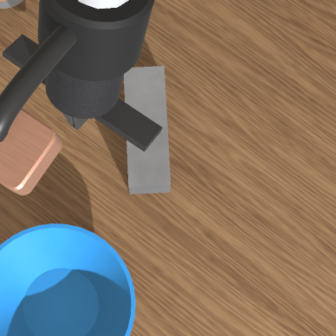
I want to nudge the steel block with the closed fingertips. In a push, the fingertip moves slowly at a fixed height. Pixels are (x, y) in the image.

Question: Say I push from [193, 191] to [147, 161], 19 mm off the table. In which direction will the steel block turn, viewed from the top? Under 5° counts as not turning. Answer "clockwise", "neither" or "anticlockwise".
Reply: clockwise

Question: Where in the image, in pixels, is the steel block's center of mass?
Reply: [147, 130]
